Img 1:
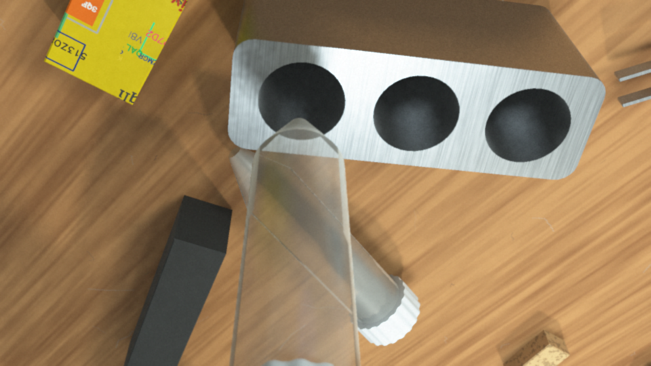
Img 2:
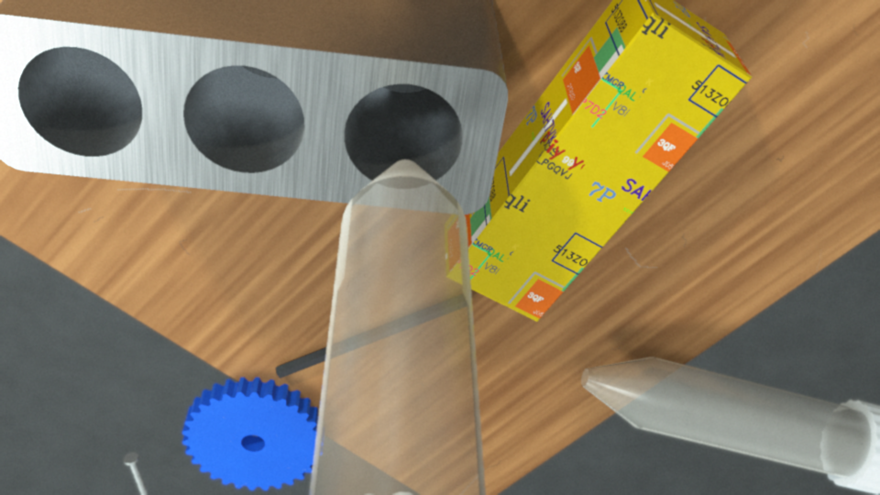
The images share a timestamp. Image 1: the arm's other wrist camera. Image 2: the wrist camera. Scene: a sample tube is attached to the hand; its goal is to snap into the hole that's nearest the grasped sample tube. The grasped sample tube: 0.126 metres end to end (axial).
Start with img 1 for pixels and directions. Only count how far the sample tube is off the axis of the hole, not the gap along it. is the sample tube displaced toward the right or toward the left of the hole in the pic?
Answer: toward the left
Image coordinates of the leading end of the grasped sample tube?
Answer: (299, 127)
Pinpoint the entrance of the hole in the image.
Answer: (301, 102)
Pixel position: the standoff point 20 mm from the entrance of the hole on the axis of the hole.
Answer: (301, 132)
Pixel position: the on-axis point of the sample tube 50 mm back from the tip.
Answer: (297, 223)
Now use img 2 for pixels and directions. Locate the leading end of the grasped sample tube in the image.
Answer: (405, 172)
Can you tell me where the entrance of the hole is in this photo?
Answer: (403, 138)
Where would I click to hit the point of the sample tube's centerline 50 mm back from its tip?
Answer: (402, 304)
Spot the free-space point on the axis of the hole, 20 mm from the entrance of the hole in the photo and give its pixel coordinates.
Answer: (402, 179)
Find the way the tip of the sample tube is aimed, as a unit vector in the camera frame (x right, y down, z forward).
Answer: [-0.01, -0.59, 0.81]
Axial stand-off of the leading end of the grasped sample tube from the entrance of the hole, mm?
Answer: 17 mm
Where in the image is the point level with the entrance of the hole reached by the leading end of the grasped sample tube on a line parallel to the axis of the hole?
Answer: (406, 138)
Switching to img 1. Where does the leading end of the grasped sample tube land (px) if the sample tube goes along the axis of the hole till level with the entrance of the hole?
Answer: (299, 102)
